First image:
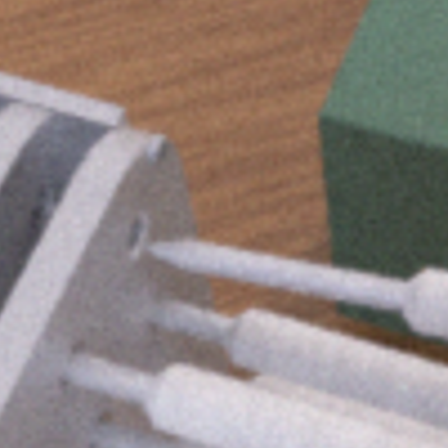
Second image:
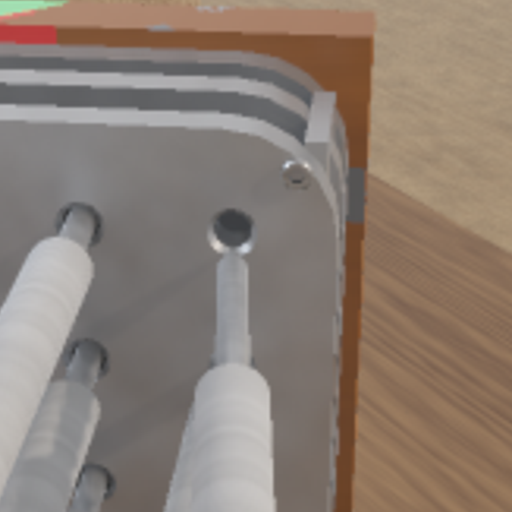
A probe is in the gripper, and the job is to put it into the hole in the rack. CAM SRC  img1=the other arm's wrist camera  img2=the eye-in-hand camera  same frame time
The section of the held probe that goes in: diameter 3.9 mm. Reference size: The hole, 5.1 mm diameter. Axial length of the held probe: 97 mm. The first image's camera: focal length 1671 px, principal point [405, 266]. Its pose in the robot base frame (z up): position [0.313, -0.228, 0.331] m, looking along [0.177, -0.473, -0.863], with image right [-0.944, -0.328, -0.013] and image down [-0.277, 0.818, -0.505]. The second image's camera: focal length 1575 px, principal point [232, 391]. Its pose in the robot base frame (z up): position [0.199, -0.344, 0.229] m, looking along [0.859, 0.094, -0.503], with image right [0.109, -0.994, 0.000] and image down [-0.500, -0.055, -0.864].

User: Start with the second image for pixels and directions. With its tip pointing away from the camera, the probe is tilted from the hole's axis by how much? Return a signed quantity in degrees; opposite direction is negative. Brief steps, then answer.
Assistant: If it were straight, the probe would be seen about 26° from end-on
It's seen about 25° from end-on
Its tail end leans 26 - 25 = 1° nearer to the camera, so its tip points further from the camera
So: 1
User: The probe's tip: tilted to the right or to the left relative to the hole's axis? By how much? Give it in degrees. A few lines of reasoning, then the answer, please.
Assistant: Tip at [232, 249]
50 mm back along its center line: [232, 455]
If it were straight, that would be at [180, 453]
The difference has a component of 50.8 px to the right
At about 9.59 px/mm, that's 50.8 / 9.59 = 5.3 mm
Its tail end leans asin(5.3 / 50) = 6° that way, so its tip points to the left
So: left, 6°
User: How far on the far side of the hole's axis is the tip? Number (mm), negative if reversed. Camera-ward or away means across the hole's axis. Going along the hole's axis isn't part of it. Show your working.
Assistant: The second image: tip at [232, 249], hole at [232, 232]
The first image: tip at [142, 246], hole at [138, 236]
Let g be the gap along the axis, d the offset away from the second image's camera, and s the offset to the right in the second image
s ≈ 0.6 mm
In the second image it looks 2.2 mm out along the axis: 0.43 g + 0.9 d = 2.2
In the first image it looks 0.9 mm out along the axis: 0.94 g + 0.25 d + 0.21 s = 0.9
Solving: g = 0.2 mm, d = 2.3 mm
So: 2.3
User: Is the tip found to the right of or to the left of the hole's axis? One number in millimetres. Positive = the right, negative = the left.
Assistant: 0.6
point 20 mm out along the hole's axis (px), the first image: [279, 279]
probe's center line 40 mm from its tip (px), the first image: [436, 303]
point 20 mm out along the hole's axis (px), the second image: [214, 301]
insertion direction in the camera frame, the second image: [0.11, -0.50, 0.86]
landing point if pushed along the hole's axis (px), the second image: [232, 249]
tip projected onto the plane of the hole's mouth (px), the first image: [141, 245]
